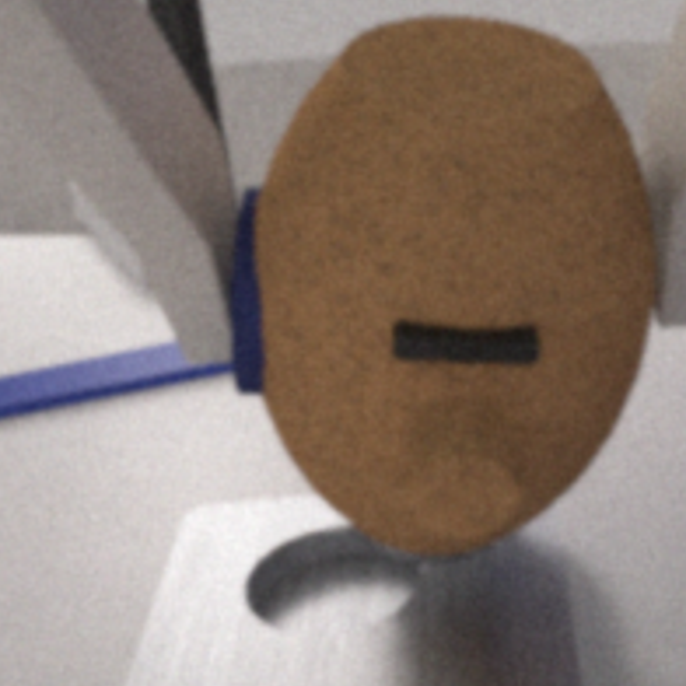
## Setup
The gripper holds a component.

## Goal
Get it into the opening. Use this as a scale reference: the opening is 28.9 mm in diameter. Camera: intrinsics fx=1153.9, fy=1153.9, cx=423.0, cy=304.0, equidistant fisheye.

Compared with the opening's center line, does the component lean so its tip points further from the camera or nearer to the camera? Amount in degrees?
15 degrees further

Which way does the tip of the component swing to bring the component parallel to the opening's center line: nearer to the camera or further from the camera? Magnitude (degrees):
15 degrees nearer

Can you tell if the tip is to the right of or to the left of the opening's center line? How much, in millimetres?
17.7 mm right

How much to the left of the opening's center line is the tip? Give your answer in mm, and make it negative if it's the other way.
-17.7

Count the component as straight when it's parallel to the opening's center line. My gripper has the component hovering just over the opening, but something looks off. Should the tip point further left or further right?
Further right.

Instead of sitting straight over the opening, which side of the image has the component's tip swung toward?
Left

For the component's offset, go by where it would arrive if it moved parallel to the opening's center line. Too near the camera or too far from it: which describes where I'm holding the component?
Too far from it.

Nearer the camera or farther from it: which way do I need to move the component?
Nearer the camera.
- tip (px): (428, 505)
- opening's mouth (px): (332, 576)
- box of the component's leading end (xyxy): [351, 451, 506, 564]
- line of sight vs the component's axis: 43 degrees
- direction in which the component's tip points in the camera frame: [-0.06, 0.80, 0.60]
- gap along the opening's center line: 5.8 mm
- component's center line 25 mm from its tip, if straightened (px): (407, 372)
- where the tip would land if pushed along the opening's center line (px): (433, 533)
